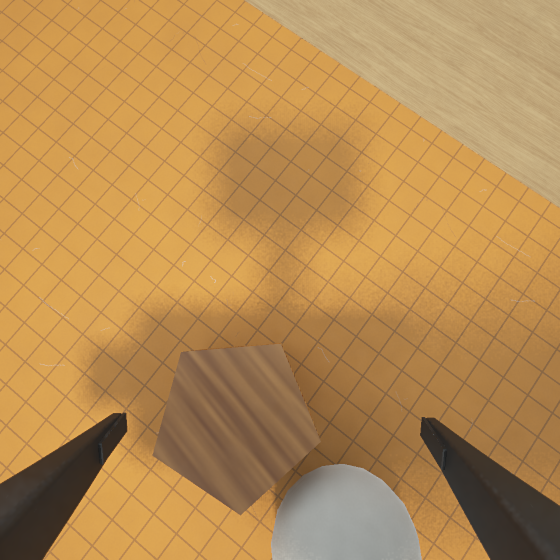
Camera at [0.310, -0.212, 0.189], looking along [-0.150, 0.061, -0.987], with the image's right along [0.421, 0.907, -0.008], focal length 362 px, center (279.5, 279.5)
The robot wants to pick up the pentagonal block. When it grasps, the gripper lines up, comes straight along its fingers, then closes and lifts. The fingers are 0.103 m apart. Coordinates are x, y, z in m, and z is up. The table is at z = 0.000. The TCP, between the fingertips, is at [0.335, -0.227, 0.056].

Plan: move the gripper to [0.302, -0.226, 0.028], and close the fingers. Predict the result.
It's held firmly, and lifts cleanly.

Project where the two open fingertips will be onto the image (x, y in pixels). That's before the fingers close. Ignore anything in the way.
[129, 334] and [362, 337]

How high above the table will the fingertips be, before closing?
0.028 m
